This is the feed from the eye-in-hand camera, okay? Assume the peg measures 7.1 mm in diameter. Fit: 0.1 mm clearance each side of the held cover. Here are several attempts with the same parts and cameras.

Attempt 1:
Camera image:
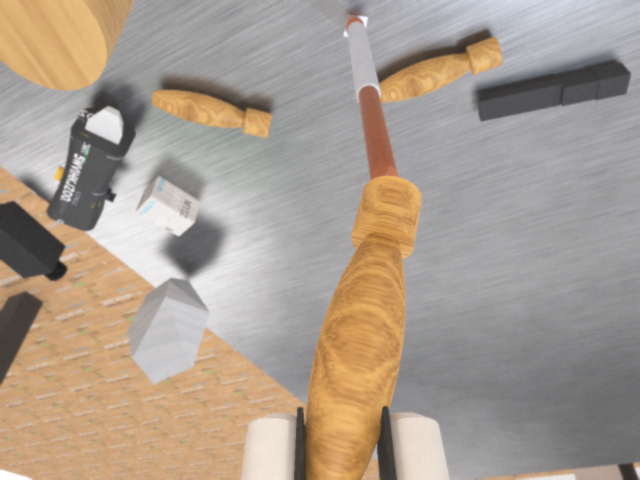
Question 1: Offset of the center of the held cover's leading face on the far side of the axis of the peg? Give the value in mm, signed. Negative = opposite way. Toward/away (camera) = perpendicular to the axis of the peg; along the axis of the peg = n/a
-2.5

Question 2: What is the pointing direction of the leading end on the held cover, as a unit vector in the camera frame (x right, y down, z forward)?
[0.24, -0.80, 0.54]

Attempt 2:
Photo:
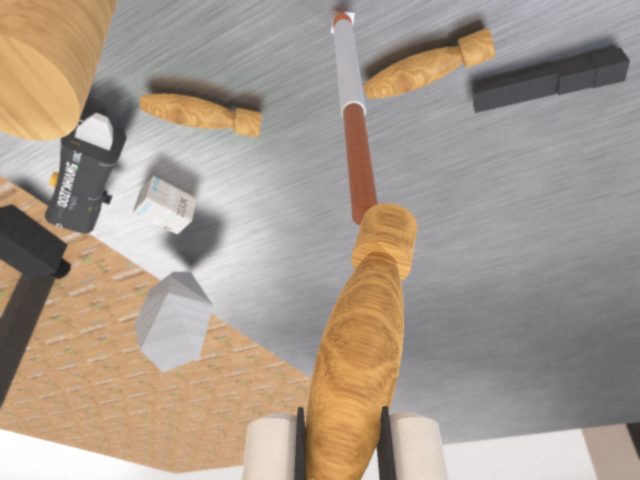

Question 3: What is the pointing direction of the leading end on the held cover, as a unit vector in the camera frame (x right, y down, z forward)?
[0.25, -0.68, 0.69]

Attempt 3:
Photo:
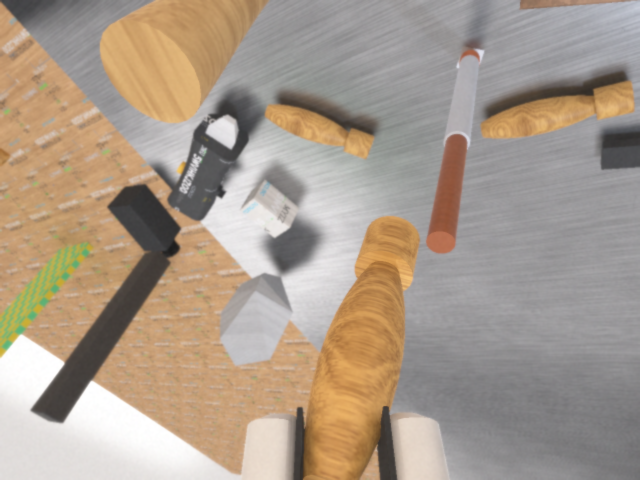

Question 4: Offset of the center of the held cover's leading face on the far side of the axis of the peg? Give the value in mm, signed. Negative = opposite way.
0.5

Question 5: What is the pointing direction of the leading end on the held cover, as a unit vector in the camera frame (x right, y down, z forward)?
[0.27, -0.62, 0.73]

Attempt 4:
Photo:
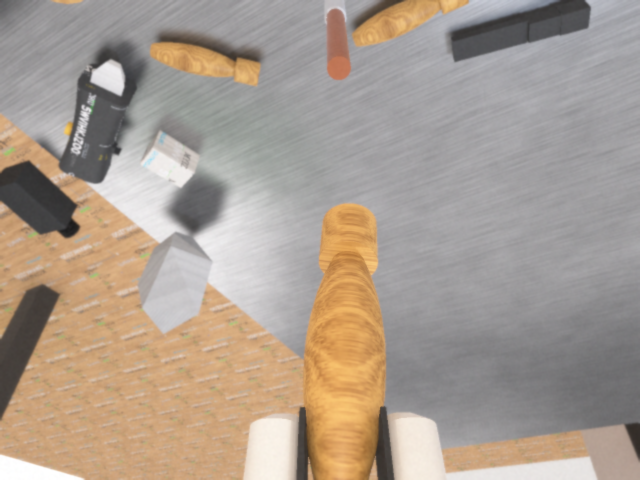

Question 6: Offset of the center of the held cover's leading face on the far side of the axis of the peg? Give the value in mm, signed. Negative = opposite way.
21.4

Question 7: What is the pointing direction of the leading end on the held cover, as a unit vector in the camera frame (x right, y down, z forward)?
[0.07, -0.69, 0.72]

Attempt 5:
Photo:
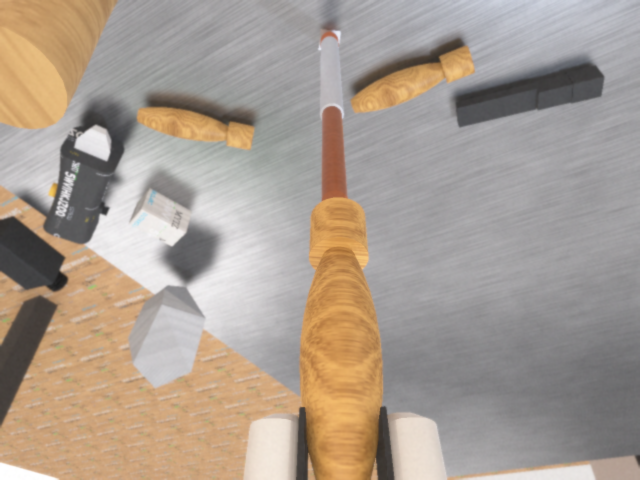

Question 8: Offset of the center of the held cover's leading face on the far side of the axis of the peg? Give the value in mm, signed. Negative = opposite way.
-2.1

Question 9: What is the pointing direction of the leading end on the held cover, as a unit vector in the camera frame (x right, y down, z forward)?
[0.01, -0.71, 0.70]
